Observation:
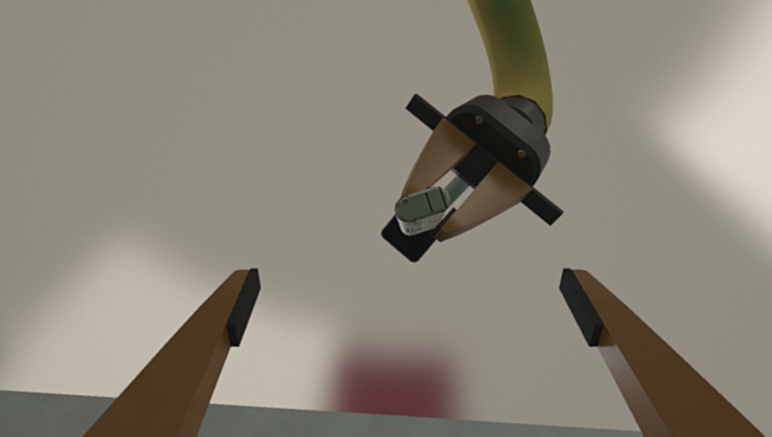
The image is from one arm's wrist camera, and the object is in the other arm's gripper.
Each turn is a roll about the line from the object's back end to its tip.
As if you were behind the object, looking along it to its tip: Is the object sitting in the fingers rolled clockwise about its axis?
No
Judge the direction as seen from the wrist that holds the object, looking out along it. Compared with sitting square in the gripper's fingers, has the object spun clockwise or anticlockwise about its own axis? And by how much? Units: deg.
31.5 degrees anticlockwise
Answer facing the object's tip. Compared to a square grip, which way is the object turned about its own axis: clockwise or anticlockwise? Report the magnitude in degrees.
31.5 degrees clockwise
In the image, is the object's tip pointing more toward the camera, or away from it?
Toward
